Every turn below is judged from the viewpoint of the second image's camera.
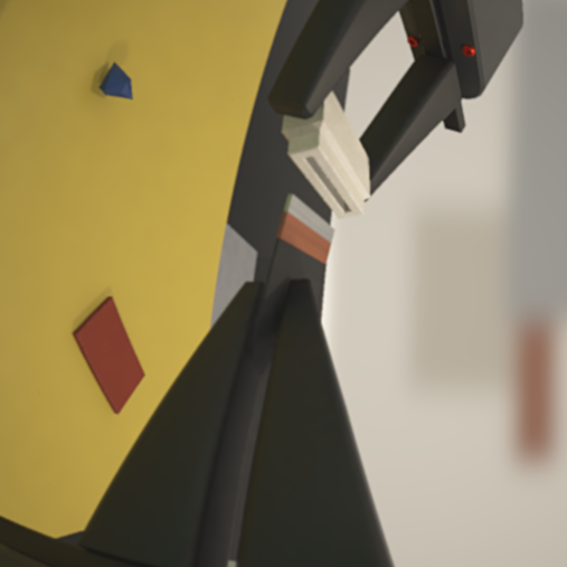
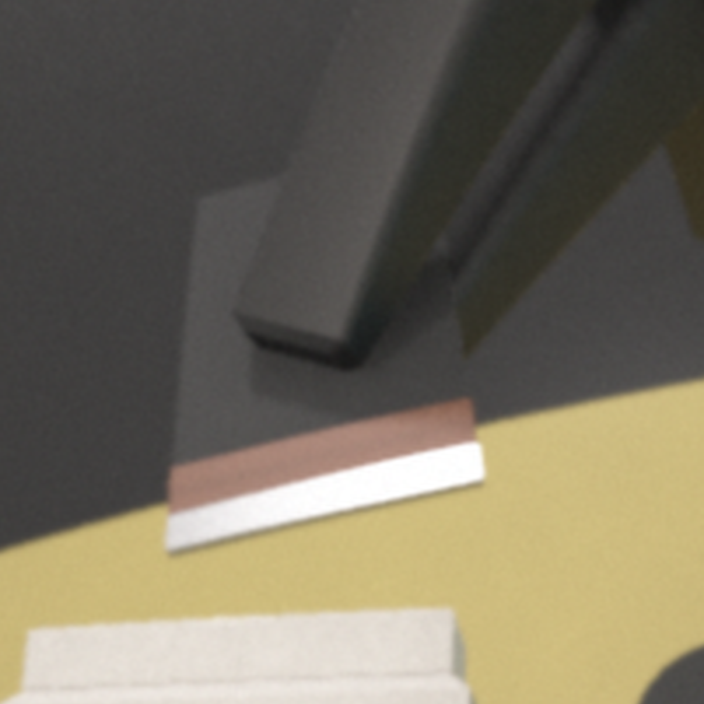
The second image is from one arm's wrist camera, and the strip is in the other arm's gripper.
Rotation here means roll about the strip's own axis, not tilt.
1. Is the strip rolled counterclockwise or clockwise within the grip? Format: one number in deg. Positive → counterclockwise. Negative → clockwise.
-11
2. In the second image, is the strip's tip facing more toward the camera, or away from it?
Toward
